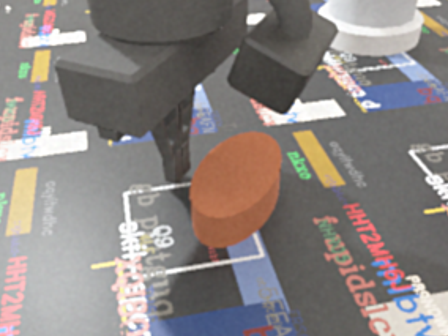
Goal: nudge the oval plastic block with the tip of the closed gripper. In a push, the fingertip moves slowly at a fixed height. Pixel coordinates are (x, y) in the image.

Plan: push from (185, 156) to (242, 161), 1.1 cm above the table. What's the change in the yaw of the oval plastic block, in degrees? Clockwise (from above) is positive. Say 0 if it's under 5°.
24
